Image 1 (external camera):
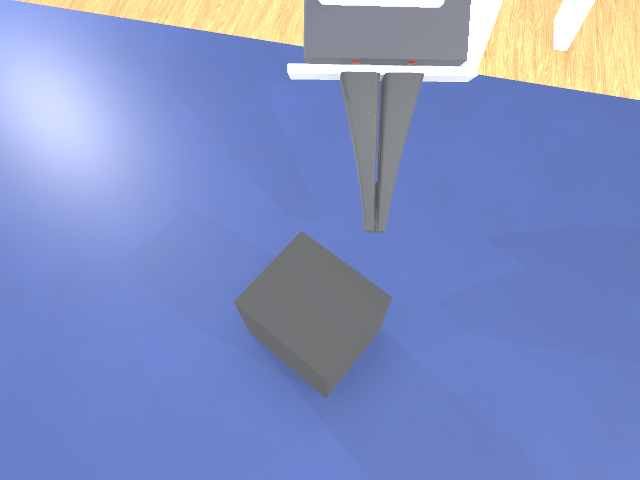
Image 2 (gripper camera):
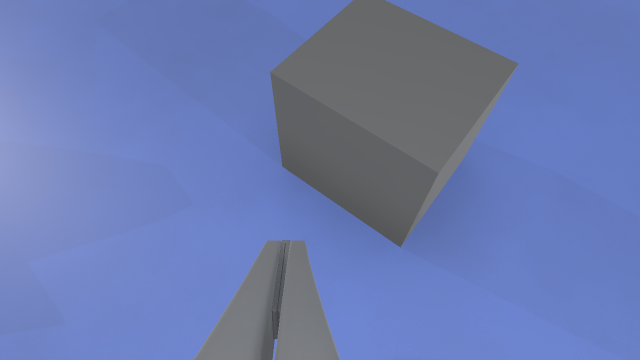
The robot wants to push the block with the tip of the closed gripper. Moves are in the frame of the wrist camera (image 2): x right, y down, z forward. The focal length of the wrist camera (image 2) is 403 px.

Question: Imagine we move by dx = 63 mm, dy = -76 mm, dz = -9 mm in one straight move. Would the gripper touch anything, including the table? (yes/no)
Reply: yes

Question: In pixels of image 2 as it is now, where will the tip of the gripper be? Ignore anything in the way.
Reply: (477, 23)

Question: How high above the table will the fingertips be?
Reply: 83 mm
